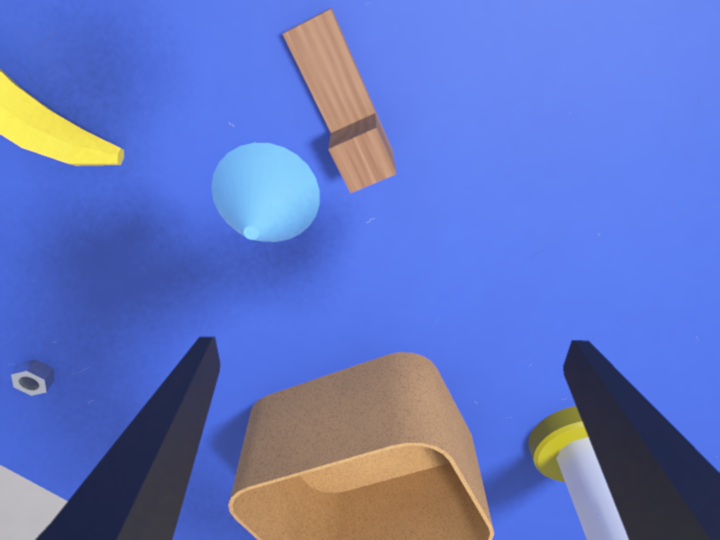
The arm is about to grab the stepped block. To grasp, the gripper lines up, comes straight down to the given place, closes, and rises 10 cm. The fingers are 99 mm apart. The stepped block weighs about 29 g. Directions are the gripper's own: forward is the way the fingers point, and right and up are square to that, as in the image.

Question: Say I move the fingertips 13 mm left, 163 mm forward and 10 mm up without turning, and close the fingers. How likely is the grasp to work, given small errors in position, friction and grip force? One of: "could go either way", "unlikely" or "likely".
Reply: could go either way

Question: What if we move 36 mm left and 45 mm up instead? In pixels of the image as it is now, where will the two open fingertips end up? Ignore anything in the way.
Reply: (33, 205) and (459, 210)

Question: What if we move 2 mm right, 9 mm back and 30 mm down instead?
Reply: (233, 444) and (559, 447)
